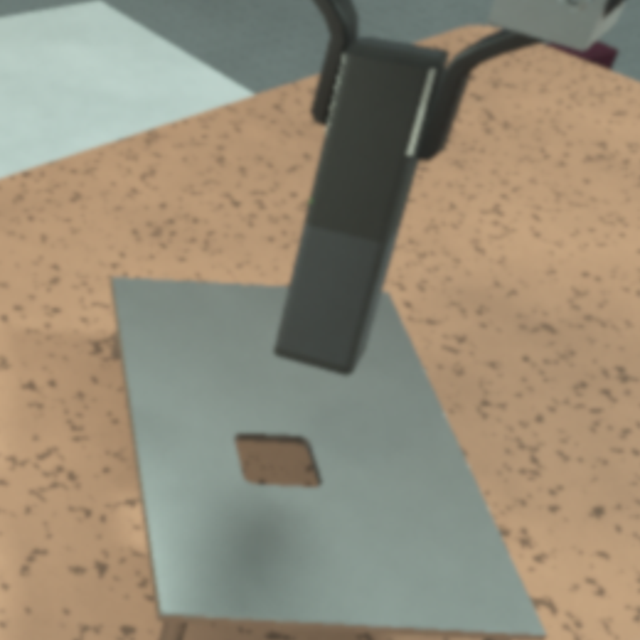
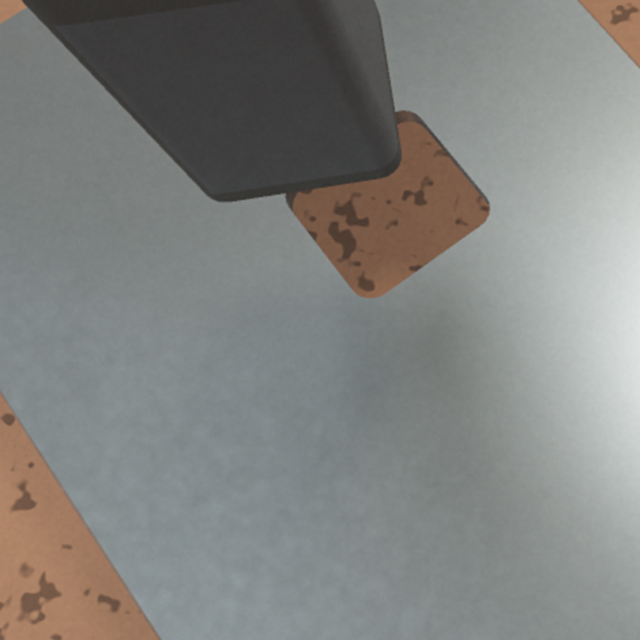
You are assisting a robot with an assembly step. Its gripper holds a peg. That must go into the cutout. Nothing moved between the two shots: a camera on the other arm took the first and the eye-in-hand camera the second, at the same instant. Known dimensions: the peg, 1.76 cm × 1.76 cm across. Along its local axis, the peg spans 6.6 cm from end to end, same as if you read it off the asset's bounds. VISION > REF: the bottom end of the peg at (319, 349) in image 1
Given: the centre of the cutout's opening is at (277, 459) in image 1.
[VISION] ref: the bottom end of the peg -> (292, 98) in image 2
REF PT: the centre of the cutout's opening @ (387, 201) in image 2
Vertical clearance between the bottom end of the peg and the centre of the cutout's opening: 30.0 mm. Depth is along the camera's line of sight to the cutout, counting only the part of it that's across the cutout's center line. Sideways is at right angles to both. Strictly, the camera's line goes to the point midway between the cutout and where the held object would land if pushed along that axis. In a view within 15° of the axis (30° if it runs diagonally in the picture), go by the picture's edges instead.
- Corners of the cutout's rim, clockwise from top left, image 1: (232, 432), (308, 436), (324, 487), (244, 483)
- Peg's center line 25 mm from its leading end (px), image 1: (346, 246)
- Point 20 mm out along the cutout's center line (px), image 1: (297, 393)
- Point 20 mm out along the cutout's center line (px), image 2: (335, 109)
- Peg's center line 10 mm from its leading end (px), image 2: (259, 44)
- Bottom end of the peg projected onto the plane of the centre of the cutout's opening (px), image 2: (380, 240)
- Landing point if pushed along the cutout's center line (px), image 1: (288, 450)
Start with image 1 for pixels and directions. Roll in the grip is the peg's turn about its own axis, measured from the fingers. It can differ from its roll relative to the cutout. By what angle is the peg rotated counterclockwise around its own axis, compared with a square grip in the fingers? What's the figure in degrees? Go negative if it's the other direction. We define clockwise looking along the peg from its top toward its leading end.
10.5
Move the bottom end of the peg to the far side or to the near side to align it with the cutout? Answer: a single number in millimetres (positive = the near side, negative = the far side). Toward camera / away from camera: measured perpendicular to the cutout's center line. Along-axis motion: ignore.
4.5
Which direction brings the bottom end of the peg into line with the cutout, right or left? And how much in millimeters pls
1.8 mm left
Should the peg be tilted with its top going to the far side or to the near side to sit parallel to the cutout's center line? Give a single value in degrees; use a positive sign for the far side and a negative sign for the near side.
-7.6
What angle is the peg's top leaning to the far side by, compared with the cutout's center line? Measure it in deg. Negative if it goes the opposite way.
7.6
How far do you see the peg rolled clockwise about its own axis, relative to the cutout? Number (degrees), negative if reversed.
27.6
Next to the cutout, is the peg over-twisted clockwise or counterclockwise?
clockwise
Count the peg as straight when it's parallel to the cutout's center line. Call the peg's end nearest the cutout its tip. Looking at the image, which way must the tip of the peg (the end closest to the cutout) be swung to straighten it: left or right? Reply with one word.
left
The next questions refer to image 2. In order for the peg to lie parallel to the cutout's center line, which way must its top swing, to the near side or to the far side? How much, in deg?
7.9 deg to the far side
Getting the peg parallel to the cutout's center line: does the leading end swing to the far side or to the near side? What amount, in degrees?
7.9 deg to the near side
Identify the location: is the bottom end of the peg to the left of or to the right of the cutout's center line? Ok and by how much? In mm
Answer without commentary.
2.9 mm left
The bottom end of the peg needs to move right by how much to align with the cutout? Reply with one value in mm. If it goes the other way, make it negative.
2.9
